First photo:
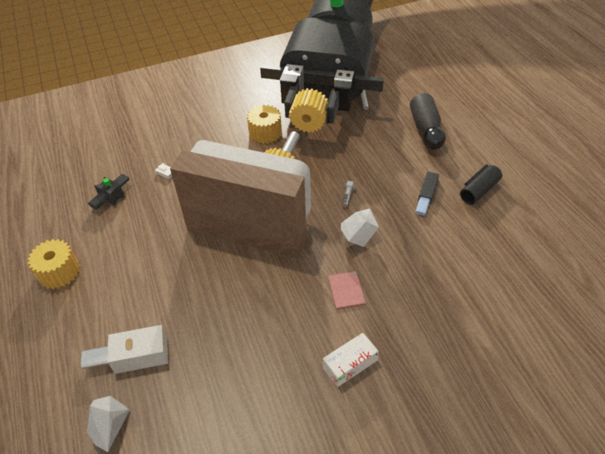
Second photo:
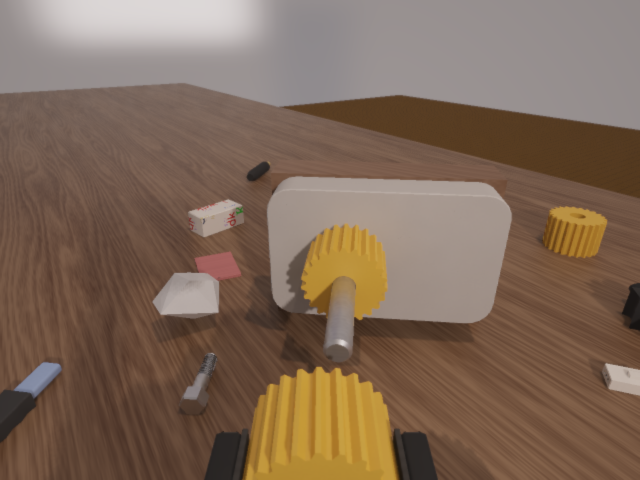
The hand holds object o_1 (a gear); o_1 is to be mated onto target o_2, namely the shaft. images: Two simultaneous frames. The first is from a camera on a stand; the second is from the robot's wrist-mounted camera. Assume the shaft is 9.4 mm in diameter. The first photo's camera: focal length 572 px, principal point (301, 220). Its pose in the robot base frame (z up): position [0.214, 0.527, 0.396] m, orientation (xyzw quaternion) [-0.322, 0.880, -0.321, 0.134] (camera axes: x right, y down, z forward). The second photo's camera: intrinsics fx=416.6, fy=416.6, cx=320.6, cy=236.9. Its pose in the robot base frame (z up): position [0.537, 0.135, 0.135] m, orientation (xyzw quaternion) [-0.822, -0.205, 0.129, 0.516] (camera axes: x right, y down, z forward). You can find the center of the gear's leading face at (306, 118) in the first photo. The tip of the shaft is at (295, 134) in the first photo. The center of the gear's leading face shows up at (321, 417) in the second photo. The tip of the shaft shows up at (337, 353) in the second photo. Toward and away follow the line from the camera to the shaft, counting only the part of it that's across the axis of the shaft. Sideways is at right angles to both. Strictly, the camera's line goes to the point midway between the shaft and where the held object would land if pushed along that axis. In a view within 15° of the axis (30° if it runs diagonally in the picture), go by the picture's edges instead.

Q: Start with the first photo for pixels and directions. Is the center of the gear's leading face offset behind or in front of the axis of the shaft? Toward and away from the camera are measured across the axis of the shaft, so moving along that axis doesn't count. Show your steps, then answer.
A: The first photo: leading end at (306, 118), shaft at (295, 134)
The second photo: leading end at (321, 417), shaft at (337, 353)
Let g be the gap along the axis, d the offset away from the first photo's camera, and s the offset to the right in the first photo
s ≈ 2.4 mm
In the first photo it looks 18.7 mm out along the axis: 0.71 g - 0.71 d = 18.7
In the second photo it looks 16.7 mm out along the axis: 0.66 g + 0.68 d + 0.33 s = 16.7
Solving: g = 25.2 mm, d = -1.1 mm
Answer: In front
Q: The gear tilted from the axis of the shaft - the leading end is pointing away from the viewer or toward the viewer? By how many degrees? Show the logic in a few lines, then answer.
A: Leading end at (306, 118)
20 mm back along its center line: (310, 105)
If it were straight, that would be at (312, 105)
The difference has a component of 0.6 px away from the viewer
At about 0.78 px/mm, that's 0.6 / 0.78 = 0.8 mm
Its tail end leans asin(0.8 / 20) = 2° that way, so its leading end points toward the viewer
Answer: Toward, 2°
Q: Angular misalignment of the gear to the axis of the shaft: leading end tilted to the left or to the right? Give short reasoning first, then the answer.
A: Leading end at (306, 118)
20 mm back along its center line: (310, 105)
If it were straight, that would be at (312, 105)
The difference has a component of 1.9 px to the left
At about 1.03 px/mm, that's 1.9 / 1.03 = 1.8 mm
Its tail end leans asin(1.8 / 20) = 5° that way, so its leading end points to the right
Answer: Right
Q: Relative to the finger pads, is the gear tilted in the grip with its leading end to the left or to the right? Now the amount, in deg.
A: 0°
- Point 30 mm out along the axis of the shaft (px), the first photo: (305, 115)
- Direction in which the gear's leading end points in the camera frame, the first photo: [-0.22, 0.74, -0.63]
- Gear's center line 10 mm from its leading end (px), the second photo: (321, 451)
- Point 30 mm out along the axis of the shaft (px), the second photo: (329, 433)
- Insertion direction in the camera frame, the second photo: [0.10, -0.43, 0.90]
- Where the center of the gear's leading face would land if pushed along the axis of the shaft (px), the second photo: (329, 352)
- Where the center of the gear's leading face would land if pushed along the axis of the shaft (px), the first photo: (297, 135)
